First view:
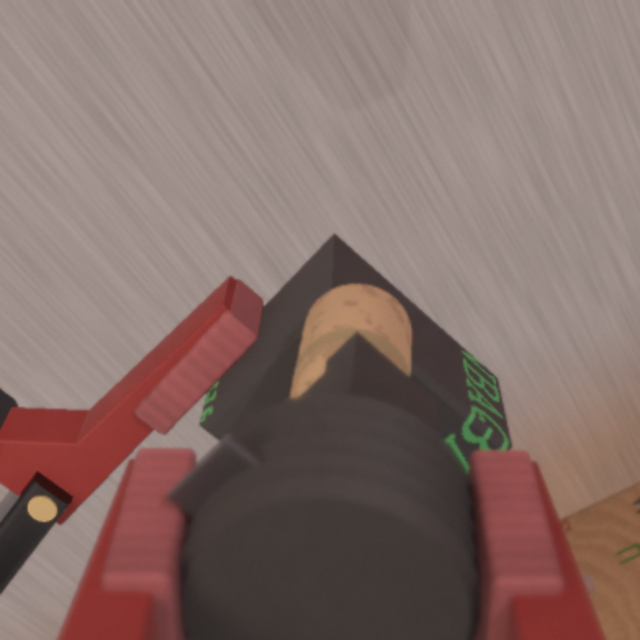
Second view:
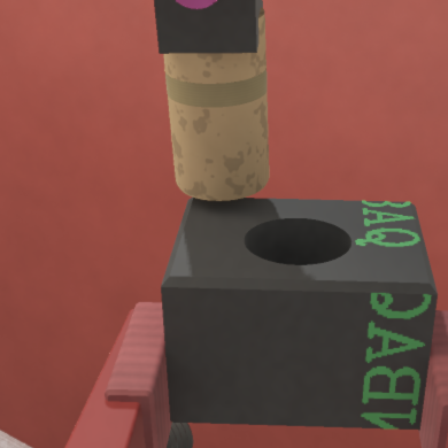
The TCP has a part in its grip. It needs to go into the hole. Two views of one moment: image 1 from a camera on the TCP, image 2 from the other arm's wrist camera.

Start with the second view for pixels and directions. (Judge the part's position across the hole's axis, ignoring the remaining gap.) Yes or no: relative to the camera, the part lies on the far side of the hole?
Yes
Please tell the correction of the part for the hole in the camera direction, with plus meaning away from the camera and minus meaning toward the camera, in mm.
-15.2 mm
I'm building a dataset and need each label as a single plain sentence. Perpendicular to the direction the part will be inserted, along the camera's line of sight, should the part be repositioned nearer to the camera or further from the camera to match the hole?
It should be repositioned nearer to the camera.
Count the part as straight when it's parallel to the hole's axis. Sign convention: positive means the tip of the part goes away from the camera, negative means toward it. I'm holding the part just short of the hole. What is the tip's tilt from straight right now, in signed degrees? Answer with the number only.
2
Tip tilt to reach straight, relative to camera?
2° toward the camera.
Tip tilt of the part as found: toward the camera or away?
As found, the tip is tilted 2° away from the camera.
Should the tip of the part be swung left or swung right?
It should be swung left.
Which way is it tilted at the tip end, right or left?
right
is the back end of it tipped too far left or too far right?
left
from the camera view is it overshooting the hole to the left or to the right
to the left
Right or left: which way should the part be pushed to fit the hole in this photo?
It should be pushed to the right.
